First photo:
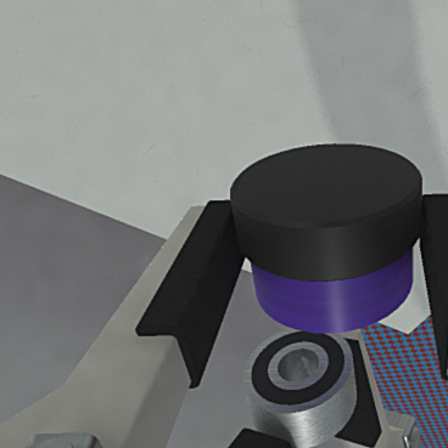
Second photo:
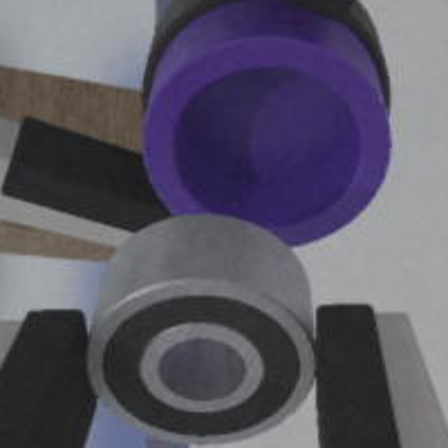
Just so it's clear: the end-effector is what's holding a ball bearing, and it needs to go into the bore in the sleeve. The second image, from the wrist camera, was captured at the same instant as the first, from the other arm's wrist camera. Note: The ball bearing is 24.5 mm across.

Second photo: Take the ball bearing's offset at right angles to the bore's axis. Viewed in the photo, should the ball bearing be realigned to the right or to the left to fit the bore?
Right
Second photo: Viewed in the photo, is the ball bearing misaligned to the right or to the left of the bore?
Left
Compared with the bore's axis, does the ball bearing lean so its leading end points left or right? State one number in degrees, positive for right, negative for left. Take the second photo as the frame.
-0.7
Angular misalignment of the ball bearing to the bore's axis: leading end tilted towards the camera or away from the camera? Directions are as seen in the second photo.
Away
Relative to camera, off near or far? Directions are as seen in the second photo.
Far
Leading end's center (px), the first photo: (298, 364)
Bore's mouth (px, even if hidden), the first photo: (335, 277)
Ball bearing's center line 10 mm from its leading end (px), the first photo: (304, 395)
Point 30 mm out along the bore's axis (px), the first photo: (343, 378)
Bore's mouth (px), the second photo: (267, 154)
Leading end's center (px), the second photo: (206, 300)
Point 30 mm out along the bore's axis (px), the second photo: (269, 309)
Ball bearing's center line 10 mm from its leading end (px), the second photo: (202, 360)
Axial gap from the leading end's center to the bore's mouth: 20.9 mm
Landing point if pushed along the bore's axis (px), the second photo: (214, 197)
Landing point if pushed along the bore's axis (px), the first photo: (288, 290)
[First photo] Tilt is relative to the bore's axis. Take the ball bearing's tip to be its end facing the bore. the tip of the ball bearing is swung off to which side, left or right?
left
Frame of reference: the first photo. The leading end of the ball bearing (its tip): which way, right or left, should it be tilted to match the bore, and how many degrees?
Right, 2.2°
